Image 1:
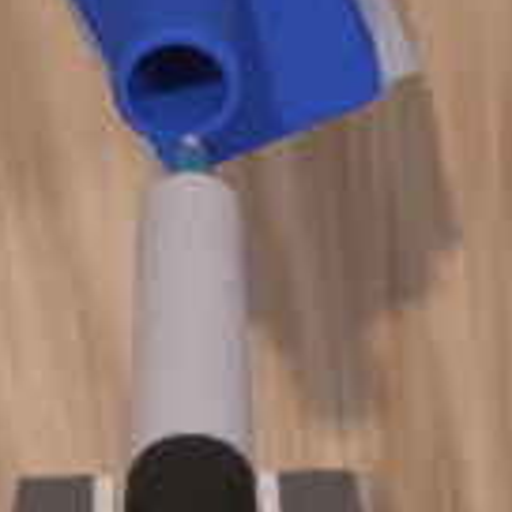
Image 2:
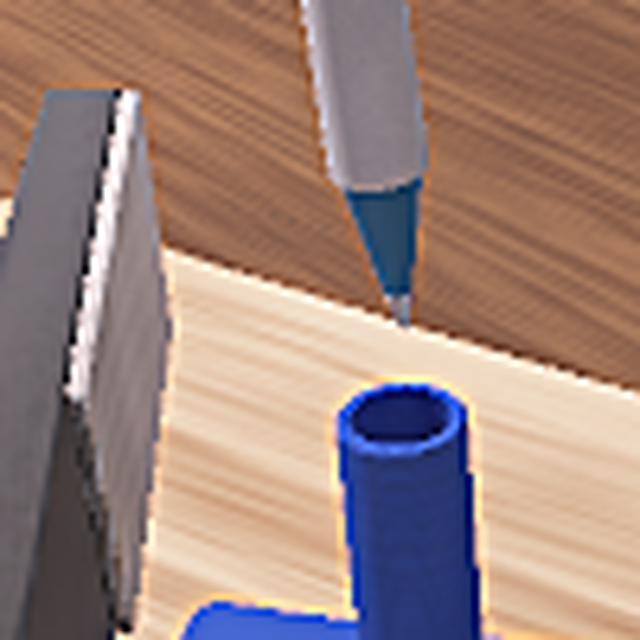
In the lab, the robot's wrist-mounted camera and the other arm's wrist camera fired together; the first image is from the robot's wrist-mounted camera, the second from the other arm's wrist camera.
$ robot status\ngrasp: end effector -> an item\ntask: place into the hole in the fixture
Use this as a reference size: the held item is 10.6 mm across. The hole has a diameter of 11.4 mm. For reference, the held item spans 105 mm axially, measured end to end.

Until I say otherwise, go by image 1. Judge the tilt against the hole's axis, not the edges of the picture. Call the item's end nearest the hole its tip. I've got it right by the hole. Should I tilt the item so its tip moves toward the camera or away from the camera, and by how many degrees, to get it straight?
Tip toward the camera, 4°

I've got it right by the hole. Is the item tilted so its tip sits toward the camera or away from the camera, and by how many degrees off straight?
Tip away from the camera, 4°

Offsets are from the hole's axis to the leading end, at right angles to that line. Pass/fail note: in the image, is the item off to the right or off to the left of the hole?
Off to the right

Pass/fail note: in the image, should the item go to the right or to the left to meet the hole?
To the left

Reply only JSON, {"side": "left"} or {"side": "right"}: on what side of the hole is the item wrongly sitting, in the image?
{"side": "right"}
